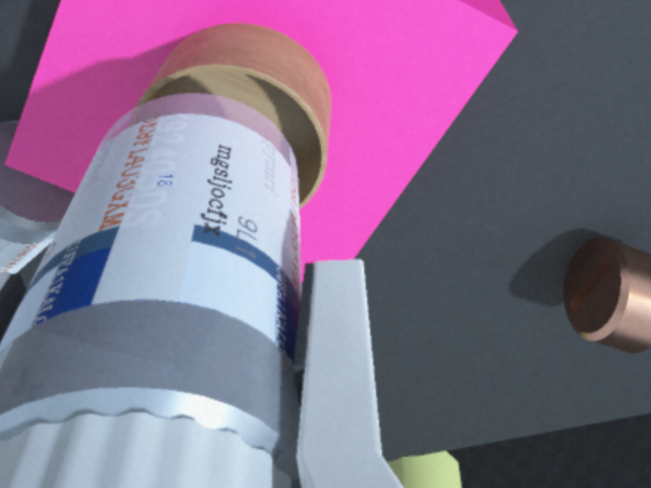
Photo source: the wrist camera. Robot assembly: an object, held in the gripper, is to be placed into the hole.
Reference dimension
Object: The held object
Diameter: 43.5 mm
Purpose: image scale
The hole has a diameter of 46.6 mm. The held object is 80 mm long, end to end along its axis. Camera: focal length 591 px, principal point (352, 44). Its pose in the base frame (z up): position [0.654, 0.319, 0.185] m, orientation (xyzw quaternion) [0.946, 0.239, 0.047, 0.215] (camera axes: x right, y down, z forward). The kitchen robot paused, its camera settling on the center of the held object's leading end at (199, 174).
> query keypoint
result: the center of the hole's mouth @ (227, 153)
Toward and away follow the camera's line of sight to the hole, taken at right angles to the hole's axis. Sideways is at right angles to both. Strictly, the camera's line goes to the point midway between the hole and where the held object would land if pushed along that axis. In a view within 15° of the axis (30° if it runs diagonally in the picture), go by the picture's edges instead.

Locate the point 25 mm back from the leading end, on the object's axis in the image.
(181, 257)

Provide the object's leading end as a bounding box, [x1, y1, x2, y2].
[106, 97, 288, 242]

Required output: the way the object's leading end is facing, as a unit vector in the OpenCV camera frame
[-0.10, -0.41, 0.90]

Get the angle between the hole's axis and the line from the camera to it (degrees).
38

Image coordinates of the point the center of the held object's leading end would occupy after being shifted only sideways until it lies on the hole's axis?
(215, 189)

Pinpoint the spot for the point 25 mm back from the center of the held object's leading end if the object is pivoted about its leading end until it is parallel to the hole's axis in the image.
(165, 259)

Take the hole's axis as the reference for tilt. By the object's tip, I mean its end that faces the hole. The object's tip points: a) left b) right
a

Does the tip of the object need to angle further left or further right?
Further right

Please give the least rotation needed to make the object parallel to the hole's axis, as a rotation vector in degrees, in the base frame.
[4, -6, 0]

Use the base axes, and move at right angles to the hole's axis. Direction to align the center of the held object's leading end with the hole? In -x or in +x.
+x

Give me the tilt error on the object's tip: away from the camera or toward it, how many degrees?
Away from the camera, 3°

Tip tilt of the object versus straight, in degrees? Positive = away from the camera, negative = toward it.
+3°

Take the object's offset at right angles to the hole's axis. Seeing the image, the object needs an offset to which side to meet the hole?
The right

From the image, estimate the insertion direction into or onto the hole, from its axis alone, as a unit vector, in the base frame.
[0.00, 0.00, -1.00]

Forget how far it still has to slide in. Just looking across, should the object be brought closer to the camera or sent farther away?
farther away

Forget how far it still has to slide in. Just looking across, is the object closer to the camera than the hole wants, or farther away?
closer
